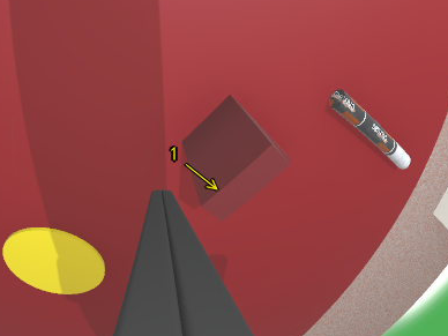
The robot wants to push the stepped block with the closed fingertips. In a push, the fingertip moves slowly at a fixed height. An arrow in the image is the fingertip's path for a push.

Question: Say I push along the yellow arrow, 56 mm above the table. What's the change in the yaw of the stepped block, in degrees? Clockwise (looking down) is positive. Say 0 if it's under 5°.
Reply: -18
